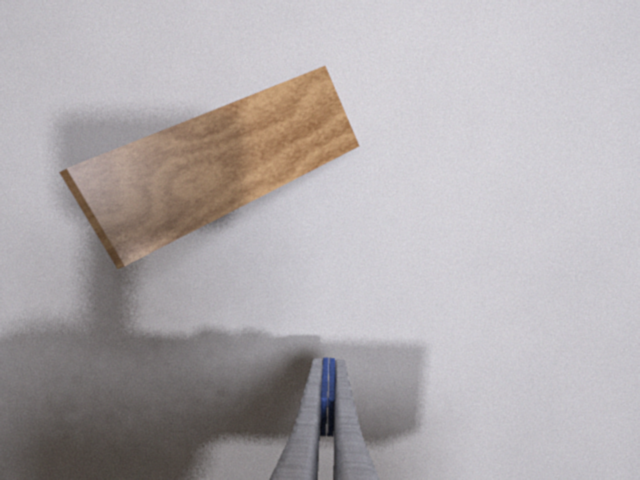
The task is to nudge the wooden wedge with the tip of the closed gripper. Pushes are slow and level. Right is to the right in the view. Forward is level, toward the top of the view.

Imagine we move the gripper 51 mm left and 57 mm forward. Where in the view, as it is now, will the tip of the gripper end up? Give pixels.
(135, 177)

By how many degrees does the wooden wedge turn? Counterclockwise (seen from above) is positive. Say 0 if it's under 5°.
-40

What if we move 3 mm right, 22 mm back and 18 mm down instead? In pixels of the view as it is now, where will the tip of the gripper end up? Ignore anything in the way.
(339, 399)

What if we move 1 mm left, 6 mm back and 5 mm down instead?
(324, 383)
